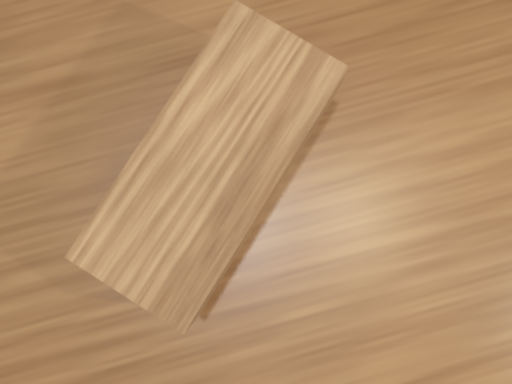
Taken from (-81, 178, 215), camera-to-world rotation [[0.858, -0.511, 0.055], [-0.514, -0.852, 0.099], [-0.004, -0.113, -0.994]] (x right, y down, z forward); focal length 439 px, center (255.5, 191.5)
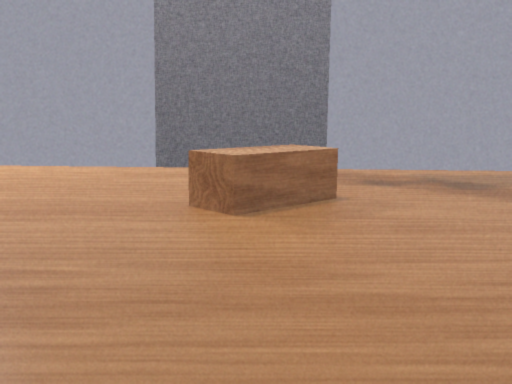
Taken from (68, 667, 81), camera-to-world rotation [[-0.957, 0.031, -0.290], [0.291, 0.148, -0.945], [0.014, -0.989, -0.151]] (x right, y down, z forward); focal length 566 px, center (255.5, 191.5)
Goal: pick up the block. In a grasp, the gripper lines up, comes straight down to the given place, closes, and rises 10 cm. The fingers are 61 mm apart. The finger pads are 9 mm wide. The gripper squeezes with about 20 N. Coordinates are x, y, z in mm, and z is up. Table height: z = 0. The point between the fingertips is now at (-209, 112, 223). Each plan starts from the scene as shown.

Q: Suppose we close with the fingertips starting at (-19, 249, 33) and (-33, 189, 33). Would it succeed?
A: No.

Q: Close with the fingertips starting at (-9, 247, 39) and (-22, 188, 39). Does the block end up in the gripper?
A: No.
